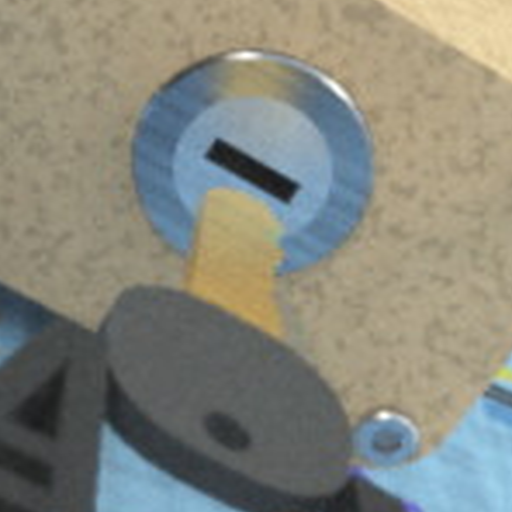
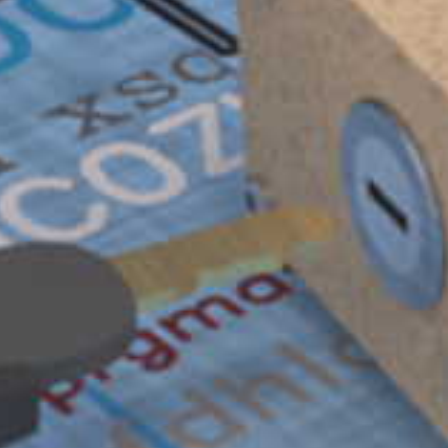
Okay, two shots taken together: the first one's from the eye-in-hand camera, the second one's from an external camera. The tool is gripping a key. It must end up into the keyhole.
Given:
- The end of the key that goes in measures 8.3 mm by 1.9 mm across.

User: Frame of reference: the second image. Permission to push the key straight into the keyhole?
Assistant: Yes. It's lined up and straight, so slide it straight in.

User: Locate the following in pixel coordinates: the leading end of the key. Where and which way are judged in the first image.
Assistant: [247, 205]

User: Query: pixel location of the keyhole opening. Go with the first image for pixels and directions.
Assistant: [252, 171]

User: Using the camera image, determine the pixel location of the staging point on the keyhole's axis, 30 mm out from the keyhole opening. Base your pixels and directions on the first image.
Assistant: [234, 336]

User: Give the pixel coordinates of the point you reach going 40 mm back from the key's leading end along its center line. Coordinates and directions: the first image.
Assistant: [215, 456]

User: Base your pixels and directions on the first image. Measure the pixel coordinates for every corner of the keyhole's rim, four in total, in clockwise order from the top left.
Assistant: [216, 136], [301, 184], [287, 205], [203, 157]

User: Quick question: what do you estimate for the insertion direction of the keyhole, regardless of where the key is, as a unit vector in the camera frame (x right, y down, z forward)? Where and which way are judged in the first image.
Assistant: [0.04, -0.55, 0.83]

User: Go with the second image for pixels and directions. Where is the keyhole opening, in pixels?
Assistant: [387, 205]

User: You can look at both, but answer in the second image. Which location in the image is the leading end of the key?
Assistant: [327, 225]

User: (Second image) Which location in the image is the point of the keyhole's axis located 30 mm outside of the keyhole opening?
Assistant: [114, 288]

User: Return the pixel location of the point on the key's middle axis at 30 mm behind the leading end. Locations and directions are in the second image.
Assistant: [50, 308]

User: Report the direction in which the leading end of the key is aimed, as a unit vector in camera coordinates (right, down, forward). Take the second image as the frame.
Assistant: [0.87, -0.25, 0.42]

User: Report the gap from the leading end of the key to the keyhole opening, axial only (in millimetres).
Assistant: 7 mm

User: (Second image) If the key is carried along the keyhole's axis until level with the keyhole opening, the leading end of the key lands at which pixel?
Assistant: [387, 207]

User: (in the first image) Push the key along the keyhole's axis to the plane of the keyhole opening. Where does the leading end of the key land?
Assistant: [250, 172]
